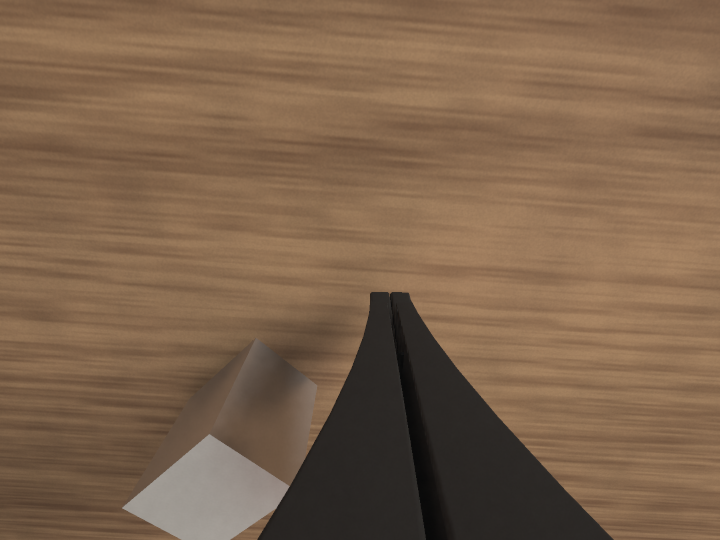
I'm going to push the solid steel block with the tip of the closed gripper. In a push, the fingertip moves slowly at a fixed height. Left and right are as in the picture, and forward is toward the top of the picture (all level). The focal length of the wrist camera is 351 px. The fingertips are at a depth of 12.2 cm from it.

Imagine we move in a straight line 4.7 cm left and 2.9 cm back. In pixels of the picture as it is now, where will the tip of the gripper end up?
(263, 381)

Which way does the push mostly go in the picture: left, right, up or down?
left

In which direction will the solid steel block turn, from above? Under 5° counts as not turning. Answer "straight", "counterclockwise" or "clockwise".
counterclockwise

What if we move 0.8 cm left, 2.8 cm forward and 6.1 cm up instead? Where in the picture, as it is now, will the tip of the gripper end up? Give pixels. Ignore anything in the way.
(366, 366)

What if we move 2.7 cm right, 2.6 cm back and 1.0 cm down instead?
(451, 358)

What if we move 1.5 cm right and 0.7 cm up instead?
(436, 327)
